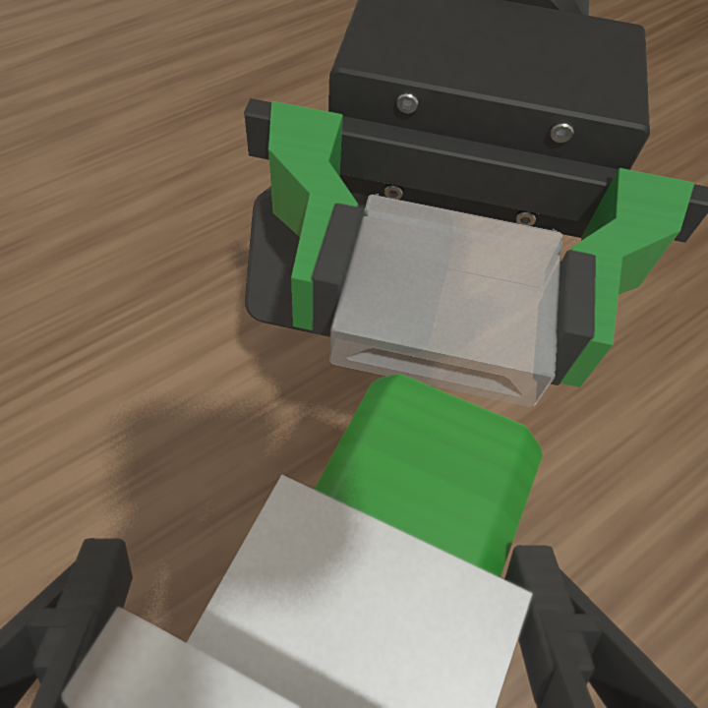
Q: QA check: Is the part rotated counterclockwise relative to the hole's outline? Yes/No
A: Yes
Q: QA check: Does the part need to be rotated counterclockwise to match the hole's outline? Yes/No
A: No
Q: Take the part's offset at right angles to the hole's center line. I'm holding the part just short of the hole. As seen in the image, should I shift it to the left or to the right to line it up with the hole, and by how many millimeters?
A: To the left, 5.2 mm
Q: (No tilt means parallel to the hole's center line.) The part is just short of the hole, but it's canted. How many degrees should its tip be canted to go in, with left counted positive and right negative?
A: +14°
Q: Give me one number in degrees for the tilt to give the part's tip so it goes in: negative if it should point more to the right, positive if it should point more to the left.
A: +14°
